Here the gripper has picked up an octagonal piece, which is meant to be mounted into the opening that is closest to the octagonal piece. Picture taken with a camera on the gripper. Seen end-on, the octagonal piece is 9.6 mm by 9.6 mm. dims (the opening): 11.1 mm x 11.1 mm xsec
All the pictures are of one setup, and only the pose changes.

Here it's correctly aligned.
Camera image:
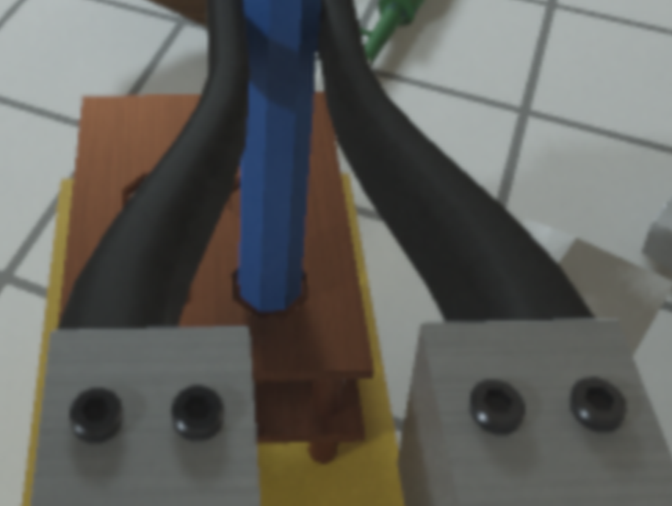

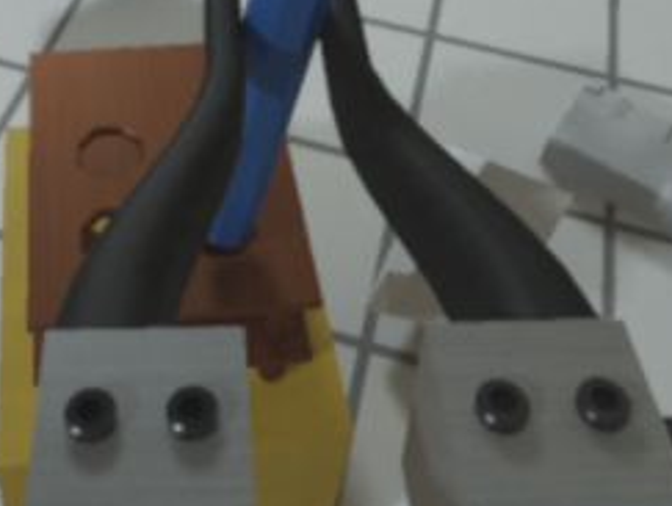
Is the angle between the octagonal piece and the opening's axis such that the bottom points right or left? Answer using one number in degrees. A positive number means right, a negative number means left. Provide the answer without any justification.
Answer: -5
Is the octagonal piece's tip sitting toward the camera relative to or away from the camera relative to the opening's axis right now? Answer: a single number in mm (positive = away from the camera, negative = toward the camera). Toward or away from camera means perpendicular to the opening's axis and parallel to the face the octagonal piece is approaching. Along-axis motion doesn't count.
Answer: -0.6
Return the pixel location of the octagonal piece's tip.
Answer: (225, 219)

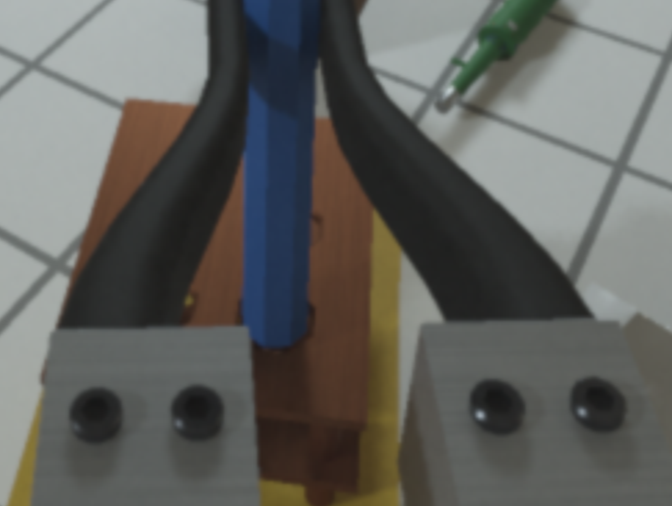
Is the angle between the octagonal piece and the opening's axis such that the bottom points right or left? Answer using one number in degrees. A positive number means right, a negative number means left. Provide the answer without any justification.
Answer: +1
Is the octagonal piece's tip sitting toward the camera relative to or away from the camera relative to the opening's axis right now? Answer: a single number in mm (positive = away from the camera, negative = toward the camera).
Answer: -1.6
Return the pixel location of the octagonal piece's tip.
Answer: (274, 322)

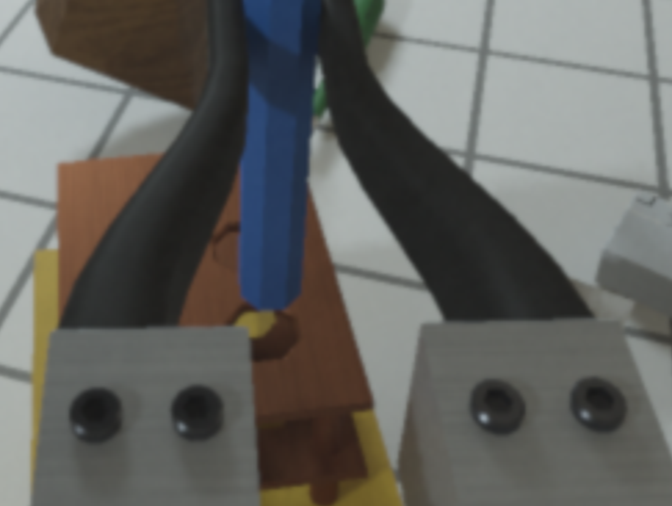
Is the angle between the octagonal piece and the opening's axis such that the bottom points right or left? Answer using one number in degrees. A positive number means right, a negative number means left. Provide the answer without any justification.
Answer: -1
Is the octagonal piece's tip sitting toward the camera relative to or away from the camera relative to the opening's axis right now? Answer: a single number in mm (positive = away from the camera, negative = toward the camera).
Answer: +1.2
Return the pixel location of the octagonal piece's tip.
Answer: (269, 284)
